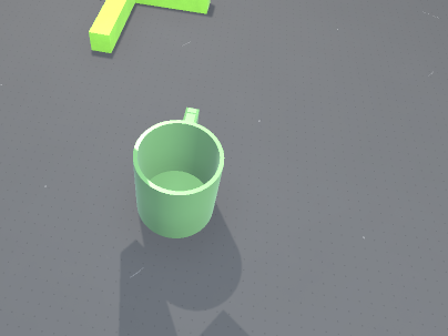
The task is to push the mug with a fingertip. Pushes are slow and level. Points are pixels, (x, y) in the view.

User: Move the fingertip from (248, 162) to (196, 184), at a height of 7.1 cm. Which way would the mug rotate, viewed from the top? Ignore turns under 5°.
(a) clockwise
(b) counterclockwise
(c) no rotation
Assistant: a
